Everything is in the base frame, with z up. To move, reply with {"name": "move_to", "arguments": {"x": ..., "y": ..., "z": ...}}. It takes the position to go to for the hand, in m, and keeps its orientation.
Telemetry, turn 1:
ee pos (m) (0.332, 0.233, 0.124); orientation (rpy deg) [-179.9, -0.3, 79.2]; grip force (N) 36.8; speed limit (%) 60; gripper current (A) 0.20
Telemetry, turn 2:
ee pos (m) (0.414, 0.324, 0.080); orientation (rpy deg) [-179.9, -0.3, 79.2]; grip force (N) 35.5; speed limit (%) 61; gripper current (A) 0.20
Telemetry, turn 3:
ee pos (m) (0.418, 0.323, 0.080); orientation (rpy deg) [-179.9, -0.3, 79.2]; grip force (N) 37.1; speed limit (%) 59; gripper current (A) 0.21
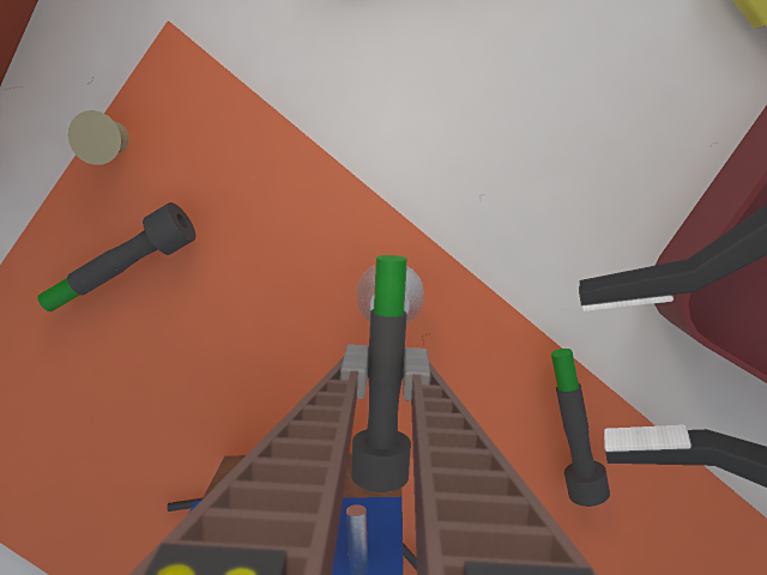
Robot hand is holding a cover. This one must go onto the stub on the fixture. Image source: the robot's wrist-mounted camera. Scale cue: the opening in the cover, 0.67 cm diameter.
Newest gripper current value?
0.21 A
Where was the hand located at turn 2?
(0.414, 0.324, 0.080)
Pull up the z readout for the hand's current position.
0.080 m
